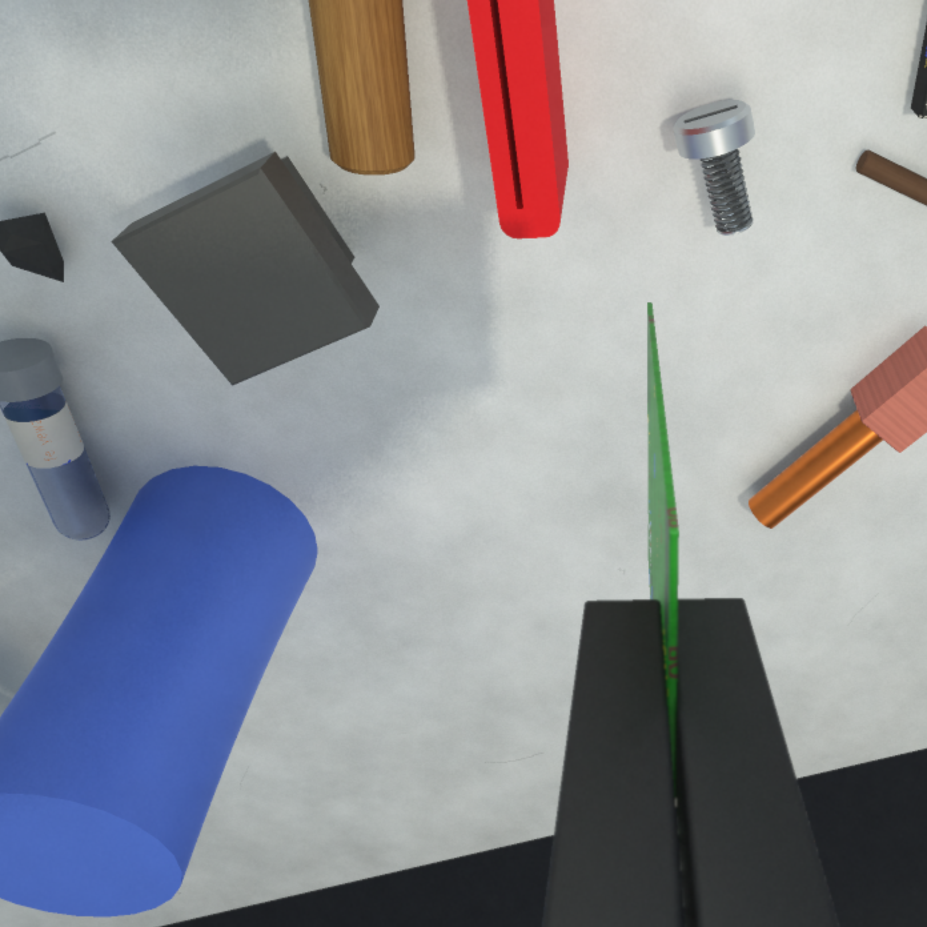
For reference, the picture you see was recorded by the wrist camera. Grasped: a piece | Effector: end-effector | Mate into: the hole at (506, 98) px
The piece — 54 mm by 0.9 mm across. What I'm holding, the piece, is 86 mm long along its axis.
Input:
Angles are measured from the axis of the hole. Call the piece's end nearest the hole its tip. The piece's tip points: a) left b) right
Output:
b

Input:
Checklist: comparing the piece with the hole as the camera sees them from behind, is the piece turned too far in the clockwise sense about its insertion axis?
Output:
Yes

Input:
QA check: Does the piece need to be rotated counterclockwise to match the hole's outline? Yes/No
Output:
Yes

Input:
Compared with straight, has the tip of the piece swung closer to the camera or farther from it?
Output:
farther

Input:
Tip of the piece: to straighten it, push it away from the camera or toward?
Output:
Toward

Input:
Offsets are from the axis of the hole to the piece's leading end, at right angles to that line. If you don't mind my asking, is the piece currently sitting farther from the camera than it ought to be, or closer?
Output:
farther

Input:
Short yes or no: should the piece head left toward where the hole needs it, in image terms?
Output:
Yes

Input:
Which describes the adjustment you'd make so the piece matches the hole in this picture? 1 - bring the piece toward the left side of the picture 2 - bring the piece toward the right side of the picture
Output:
1

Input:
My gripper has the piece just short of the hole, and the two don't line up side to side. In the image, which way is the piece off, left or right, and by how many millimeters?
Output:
Right, 39.3 mm
